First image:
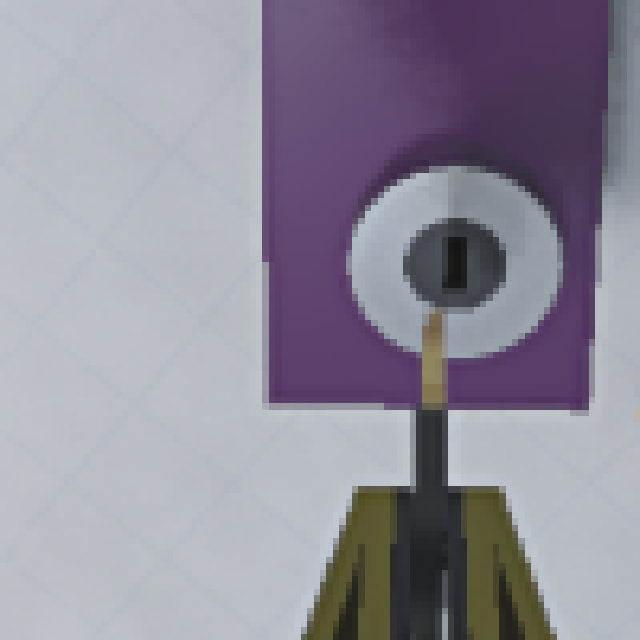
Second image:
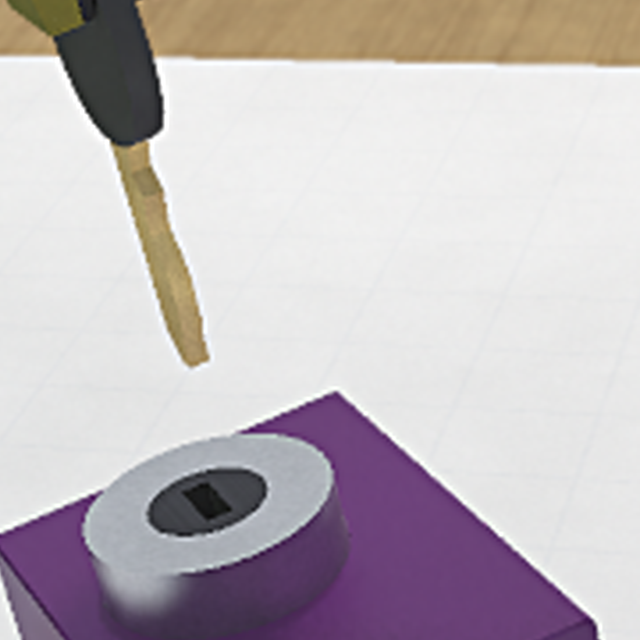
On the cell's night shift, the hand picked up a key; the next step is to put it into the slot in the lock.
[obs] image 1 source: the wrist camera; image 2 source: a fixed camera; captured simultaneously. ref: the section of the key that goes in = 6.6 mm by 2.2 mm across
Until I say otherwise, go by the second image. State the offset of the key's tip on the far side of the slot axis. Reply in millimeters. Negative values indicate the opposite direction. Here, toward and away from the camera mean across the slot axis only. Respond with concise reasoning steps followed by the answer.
The second image: leading end at (197, 362), slot at (207, 501)
The first image: leading end at (434, 316), slot at (455, 265)
Let g be the gap along the axis, d the offset away from the second image's camera, and s the offset to the right in the second image
s ≈ 2.9 mm
In the second image it looks 13.5 mm out along the axis: 0.87 g + 0.49 d = 13.5
In the first image it looks 5.7 mm out along the axis: 0.45 g + 0.85 d - 0.27 s = 5.7
Solving: g = 16.0 mm, d = -0.8 mm
Final answer: -0.8
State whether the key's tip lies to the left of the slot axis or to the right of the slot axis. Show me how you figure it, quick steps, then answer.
Leading end at (197, 362), slot at (207, 501)
Gap along the axis ≈ 16.0 mm
Pushed straight in, it lands at (236, 497)
Its miss has a component of 29.1 px to the right
Scale that way ≈ 9.92 px/mm
Offset = 29.1 / 9.92 = 2.9 mm
Final answer: Right
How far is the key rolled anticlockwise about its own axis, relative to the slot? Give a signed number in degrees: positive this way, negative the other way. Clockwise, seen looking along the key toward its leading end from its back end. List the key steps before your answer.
Across its leading end, its midline runs from (187, 366) to (206, 357)
Matched to the slot, that would run from (186, 366) to (207, 358)
So it's rolled about 1° anticlockwise
Final answer: 1
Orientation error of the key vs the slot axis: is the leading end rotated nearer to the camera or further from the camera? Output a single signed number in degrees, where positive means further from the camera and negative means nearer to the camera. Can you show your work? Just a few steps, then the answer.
If it were straight, the key would be seen about 63° from end-on
It's seen about 69° from end-on
Its back end leans 69 - 63 = 6° further from the camera, so its leading end points nearer to the camera
Final answer: -6
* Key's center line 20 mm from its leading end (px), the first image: (432, 427)
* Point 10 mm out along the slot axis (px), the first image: (456, 304)
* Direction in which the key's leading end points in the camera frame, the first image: [0.02, -0.41, 0.91]
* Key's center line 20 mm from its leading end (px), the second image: (141, 177)
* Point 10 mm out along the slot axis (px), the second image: (182, 417)
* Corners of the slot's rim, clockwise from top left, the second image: (180, 492), (206, 481), (233, 510), (207, 521)
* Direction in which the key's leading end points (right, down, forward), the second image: [0.29, 0.90, 0.33]
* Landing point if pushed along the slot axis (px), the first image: (434, 252)
